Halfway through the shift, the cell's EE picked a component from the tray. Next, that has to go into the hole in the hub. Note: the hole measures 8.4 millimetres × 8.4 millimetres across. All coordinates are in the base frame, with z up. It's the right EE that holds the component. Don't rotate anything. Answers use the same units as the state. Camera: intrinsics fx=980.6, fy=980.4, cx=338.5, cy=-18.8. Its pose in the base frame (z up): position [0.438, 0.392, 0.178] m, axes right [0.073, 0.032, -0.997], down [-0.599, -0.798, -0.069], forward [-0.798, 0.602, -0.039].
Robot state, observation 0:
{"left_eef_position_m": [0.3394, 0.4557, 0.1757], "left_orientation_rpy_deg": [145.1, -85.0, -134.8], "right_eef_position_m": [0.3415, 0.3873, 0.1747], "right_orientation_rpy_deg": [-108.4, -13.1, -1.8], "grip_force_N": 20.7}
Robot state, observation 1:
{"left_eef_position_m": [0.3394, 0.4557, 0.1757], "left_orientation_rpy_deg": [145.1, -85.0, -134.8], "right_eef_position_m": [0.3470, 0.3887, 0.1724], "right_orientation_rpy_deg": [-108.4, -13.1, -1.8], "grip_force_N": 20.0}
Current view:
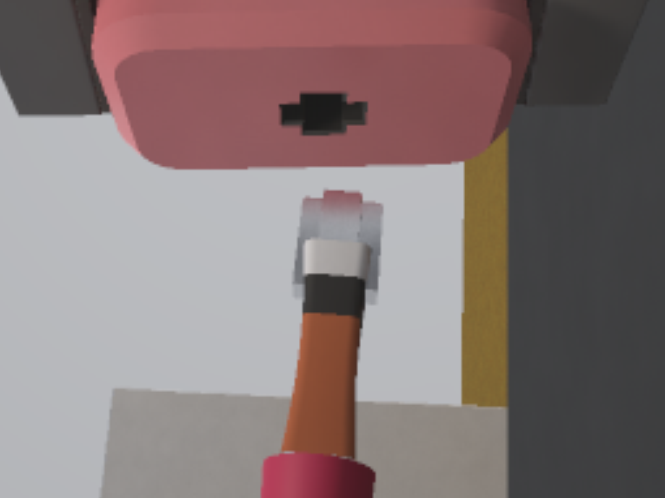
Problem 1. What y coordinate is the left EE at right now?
0.4557
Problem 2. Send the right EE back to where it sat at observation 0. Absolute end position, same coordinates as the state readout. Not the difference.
[0.3415, 0.3873, 0.1747]
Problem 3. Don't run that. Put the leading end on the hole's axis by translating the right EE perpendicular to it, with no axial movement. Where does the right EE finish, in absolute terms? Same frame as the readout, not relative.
[0.3484, 0.3886, 0.1743]
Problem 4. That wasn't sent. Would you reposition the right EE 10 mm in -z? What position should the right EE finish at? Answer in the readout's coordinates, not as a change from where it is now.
[0.3470, 0.3887, 0.1624]
